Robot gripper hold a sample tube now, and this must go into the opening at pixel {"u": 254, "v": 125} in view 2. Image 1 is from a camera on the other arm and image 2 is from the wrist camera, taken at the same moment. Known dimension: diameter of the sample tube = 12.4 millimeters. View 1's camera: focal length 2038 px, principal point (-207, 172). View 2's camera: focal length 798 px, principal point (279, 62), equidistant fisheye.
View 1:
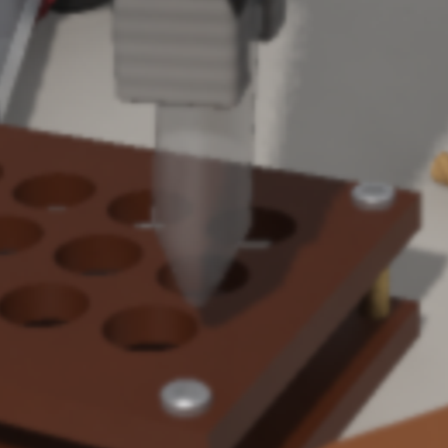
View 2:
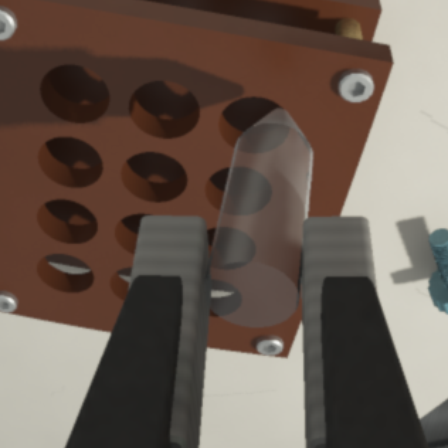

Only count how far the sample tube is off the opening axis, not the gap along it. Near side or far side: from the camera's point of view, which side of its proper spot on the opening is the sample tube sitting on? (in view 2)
Near side
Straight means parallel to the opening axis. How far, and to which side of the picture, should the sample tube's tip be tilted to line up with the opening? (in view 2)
5° to the left
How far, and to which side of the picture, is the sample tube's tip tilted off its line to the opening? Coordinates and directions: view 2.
5° to the right
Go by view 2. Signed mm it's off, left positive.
-4.5 mm
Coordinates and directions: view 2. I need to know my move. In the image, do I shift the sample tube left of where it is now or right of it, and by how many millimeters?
Left of it, 4.5 mm
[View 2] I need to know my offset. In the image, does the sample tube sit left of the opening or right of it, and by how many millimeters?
Right of it, 4.5 mm
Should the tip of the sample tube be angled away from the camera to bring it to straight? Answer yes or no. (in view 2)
no
